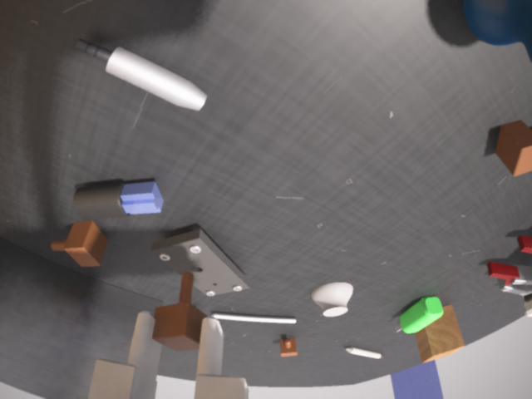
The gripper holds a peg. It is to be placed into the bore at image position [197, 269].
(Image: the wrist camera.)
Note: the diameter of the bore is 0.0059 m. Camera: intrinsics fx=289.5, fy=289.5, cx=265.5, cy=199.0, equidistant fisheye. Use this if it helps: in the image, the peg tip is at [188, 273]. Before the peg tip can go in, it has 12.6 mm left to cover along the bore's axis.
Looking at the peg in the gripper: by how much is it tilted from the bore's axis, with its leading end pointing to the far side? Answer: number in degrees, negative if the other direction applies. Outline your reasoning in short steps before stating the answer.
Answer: If it were straight, the peg would be seen about 62° from end-on
It's seen about 59° from end-on
Its rear end leans 62 - 59 = 3° to the near side, so its leading end points to the far side
Answer: +3

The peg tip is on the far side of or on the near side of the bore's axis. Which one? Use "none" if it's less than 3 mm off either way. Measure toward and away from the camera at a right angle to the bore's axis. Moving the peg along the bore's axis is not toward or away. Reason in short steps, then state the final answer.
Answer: Leading end at [188, 273], bore at [197, 269]
Gap along the axis ≈ 12.6 mm
Pushed straight in, it lands at [191, 251]
Its miss has a component of 17.5 px to the near side
Scale that way ≈ 0.98 px/mm
Offset = 17.5 / 0.98 = 17.9 mm
Answer: Near side

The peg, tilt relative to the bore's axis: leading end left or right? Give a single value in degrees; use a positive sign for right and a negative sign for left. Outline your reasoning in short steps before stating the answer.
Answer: Leading end at [188, 273]
30 mm back along its center line: [181, 333]
If it were straight, that would be at [182, 335]
The difference has a component of 0.9 px left
At about 2.4 px/mm, that's 0.9 / 2.4 = 0.4 mm
Its rear end leans asin(0.4 / 30) = 1° that way, so its leading end points right
Answer: +1
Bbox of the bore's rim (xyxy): [191, 267, 202, 272]
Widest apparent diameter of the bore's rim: 11 px
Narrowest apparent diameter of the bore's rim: 5 px
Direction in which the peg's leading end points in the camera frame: [-0.05, -0.69, 0.73]
